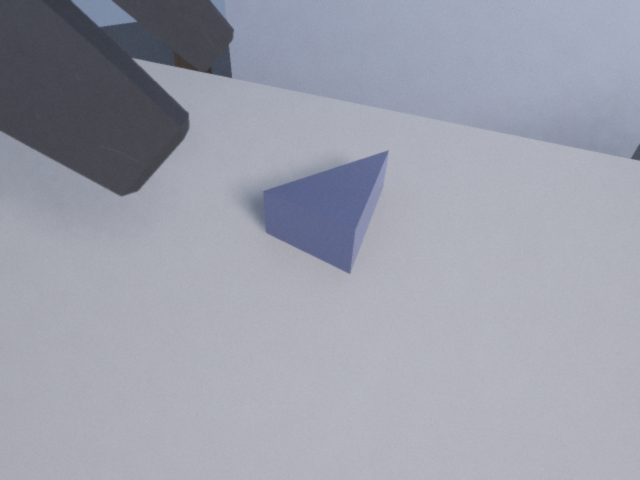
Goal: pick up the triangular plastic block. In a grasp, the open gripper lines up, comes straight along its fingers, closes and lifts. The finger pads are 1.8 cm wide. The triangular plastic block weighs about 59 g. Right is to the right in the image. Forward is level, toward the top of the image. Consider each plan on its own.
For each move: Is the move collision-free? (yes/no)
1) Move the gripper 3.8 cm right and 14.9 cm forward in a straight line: yes
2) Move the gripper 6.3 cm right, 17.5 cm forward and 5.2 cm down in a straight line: yes
